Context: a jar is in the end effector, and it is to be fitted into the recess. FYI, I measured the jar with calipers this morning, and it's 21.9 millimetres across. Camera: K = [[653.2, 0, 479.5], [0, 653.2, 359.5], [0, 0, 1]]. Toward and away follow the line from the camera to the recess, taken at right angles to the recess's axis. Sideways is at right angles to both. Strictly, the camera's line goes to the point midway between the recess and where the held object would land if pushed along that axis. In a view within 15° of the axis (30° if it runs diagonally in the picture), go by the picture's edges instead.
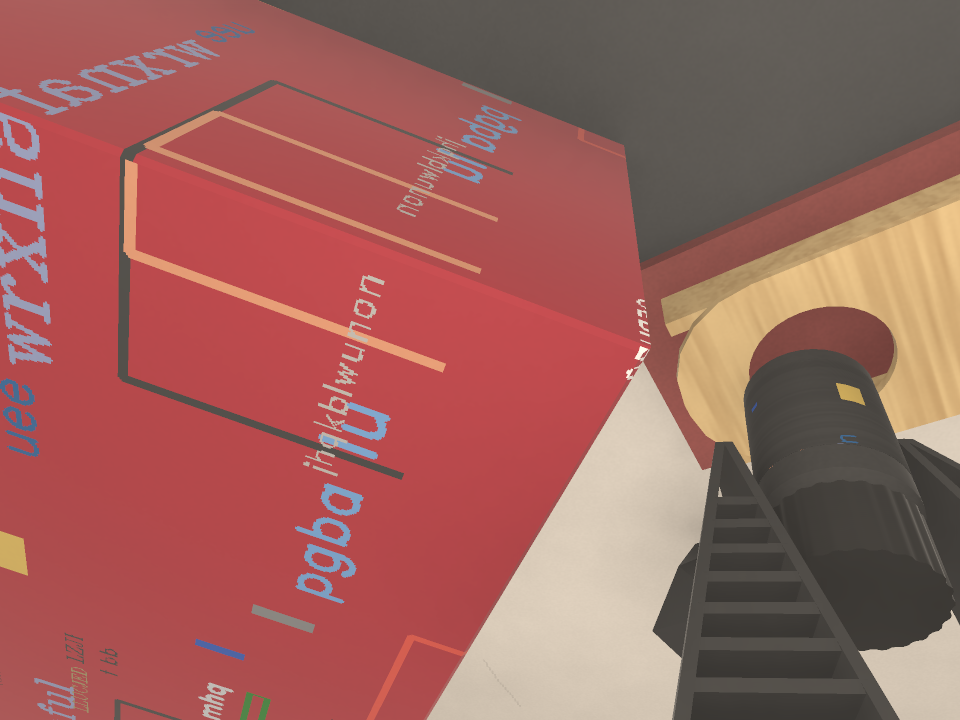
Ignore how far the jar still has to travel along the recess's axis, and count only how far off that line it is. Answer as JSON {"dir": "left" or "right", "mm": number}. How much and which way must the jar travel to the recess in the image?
{"dir": "right", "mm": 4.3}
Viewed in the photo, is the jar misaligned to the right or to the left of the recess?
Left
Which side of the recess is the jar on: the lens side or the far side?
the far side
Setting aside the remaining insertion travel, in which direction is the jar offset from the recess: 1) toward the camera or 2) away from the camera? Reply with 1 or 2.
2
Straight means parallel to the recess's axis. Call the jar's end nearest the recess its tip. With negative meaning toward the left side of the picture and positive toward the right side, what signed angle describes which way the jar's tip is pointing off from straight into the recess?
+5°
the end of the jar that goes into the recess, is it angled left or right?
right
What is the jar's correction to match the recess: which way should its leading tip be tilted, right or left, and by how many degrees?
Left, 5 degrees
